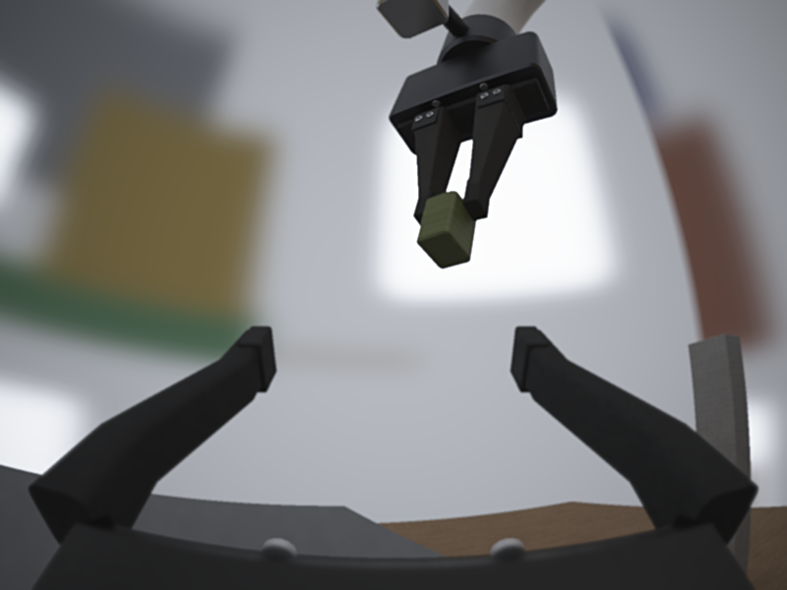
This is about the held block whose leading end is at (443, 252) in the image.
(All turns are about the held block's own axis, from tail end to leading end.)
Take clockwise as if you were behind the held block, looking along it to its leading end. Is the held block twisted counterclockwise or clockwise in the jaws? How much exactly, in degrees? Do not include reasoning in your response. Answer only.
Clockwise, 6°
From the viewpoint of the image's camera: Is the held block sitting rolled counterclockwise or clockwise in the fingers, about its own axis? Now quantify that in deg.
Counterclockwise, 6°
